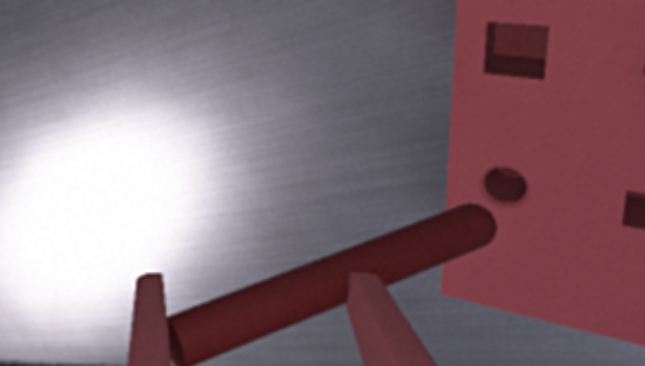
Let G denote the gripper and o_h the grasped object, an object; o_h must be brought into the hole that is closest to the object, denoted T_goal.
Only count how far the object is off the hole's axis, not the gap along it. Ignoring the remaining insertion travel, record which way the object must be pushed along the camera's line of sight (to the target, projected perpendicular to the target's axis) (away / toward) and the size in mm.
Away, 5.8 mm
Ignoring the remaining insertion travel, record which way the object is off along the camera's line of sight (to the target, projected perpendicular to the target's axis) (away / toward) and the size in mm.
Toward, 5.8 mm
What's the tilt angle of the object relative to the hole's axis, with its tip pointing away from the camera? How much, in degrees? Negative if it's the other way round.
-10
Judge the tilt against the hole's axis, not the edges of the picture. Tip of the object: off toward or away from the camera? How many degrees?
Toward, 10°
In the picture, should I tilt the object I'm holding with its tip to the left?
Yes
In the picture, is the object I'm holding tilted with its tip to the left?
No
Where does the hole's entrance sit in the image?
[504, 186]
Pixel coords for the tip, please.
[488, 219]
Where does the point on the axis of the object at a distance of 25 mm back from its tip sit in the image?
[364, 268]
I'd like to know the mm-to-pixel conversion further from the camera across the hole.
4.8
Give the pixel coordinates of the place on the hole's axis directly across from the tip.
[482, 250]
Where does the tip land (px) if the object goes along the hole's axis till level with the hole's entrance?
[509, 158]
